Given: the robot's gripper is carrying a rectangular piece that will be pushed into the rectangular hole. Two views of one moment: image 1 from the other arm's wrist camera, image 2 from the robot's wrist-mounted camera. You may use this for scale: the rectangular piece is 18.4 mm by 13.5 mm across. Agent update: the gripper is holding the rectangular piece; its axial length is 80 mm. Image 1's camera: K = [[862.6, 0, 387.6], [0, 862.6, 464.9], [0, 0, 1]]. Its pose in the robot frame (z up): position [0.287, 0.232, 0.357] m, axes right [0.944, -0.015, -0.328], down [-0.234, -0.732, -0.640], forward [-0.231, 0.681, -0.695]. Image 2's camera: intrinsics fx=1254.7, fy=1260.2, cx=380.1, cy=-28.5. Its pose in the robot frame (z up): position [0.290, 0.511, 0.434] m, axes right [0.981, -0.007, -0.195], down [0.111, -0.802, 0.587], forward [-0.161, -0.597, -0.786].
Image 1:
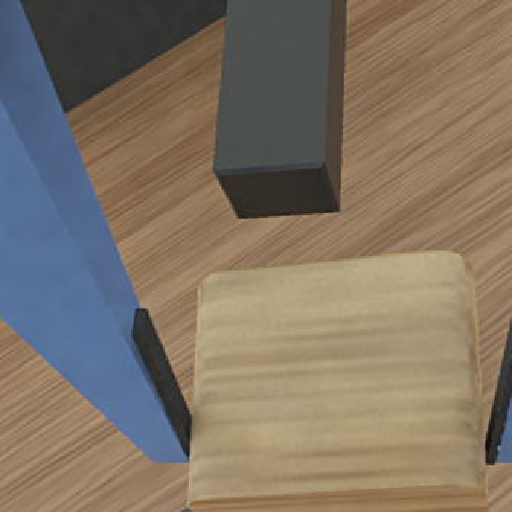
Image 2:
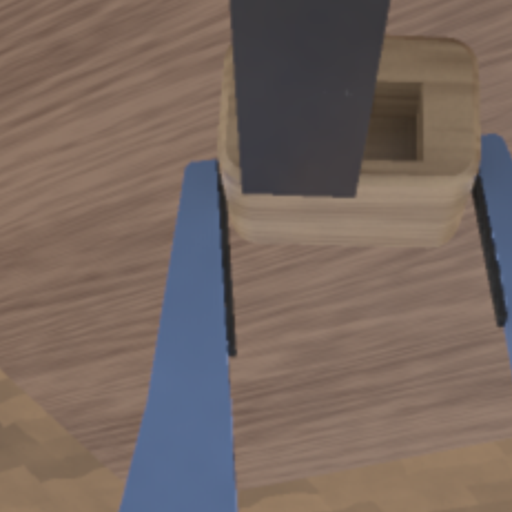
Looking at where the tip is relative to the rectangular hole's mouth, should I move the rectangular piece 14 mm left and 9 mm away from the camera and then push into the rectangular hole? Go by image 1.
No. That move goes the wrong way. Move the rectangular piece 14 mm right and 9 mm away from the camera. Then push it straight in.
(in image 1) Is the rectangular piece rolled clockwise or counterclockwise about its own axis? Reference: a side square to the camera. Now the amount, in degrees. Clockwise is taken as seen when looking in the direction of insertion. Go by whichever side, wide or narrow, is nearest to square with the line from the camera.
17° clockwise
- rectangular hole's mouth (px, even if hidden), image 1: (357, 287)
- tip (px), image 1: (278, 194)
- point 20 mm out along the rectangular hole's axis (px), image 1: (356, 189)
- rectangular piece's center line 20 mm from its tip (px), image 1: (284, 97)
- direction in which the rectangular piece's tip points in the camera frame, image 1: [-0.01, 0.95, -0.31]
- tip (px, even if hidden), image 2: (300, 157)
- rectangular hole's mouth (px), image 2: (367, 120)
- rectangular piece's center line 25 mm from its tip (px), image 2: (303, 97)
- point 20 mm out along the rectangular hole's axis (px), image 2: (372, 75)
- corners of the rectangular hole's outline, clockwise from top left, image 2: (313, 79), (423, 82), (423, 161), (310, 158)
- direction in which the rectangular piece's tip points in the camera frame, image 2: [-0.08, 0.48, 0.87]
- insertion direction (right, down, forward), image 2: [-0.05, 0.47, 0.88]
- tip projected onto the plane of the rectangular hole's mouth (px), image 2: (301, 181)
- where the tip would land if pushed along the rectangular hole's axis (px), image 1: (277, 258)
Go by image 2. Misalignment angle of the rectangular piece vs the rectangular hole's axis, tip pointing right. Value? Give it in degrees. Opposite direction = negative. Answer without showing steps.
-2
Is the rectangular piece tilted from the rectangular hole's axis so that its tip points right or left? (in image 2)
left
